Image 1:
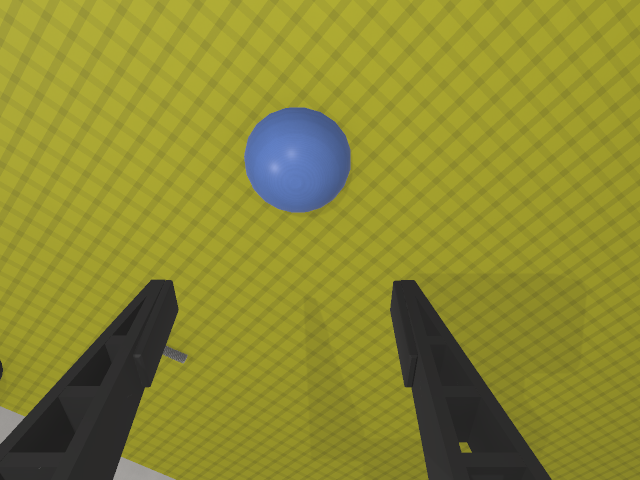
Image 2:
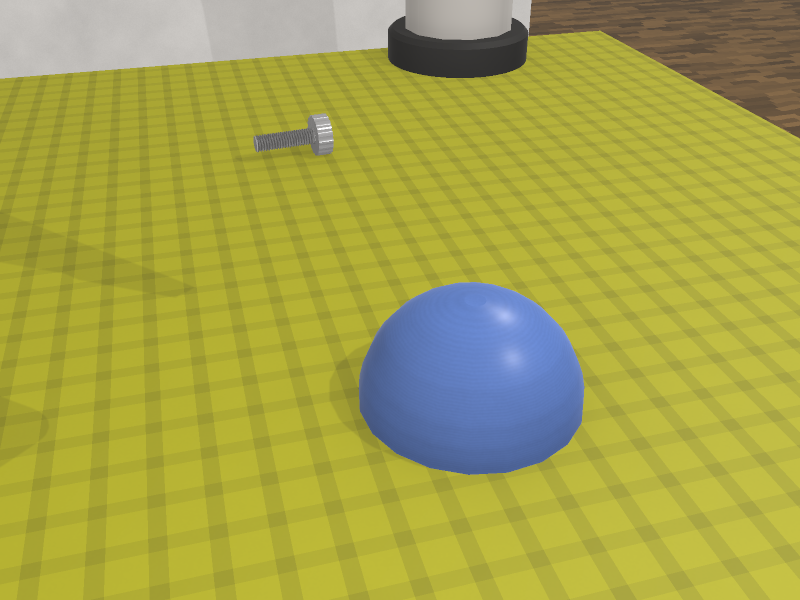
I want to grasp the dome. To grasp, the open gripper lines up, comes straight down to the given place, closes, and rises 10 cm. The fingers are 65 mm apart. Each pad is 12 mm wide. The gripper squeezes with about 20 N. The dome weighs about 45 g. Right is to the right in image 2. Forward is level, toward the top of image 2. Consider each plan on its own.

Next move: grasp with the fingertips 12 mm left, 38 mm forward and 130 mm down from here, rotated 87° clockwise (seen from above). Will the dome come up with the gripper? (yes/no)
no

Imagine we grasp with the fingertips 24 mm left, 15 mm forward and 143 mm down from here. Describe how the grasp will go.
It slips out of the fingers as they lift.

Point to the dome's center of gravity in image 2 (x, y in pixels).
(471, 360)

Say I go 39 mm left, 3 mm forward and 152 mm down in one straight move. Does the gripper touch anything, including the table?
Yes

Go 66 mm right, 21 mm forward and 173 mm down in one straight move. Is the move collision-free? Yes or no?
No

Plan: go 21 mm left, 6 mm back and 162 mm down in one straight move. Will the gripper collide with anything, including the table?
Yes.
